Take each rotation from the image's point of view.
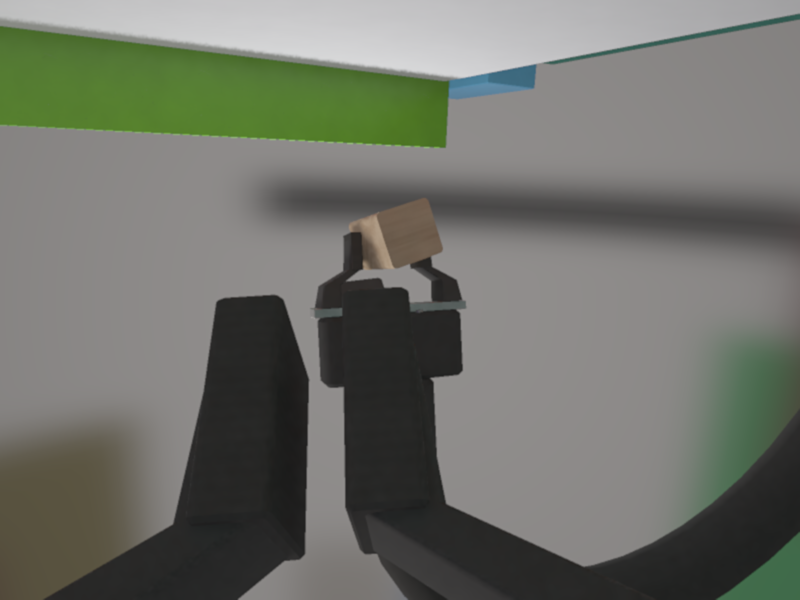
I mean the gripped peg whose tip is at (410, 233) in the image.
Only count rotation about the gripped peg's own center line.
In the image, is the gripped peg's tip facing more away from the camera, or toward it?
Toward
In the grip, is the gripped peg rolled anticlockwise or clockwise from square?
Anticlockwise
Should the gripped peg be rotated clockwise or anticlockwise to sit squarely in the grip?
Clockwise
